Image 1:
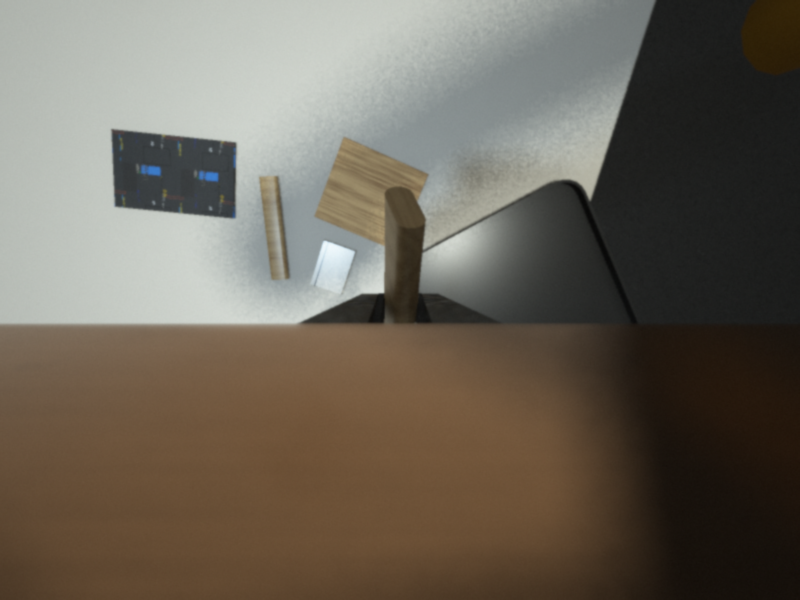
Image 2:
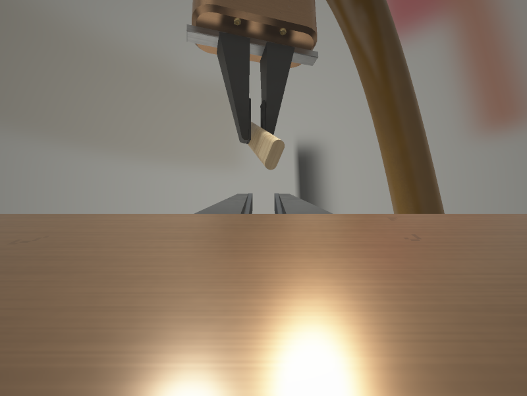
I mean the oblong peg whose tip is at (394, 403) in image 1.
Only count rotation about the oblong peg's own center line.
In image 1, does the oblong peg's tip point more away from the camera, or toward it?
away
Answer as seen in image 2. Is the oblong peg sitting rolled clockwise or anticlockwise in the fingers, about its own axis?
clockwise
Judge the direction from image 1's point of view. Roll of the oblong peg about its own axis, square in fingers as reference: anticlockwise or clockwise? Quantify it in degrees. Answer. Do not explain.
anticlockwise, 15 degrees
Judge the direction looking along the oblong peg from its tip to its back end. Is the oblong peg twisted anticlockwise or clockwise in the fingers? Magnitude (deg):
clockwise, 15 degrees
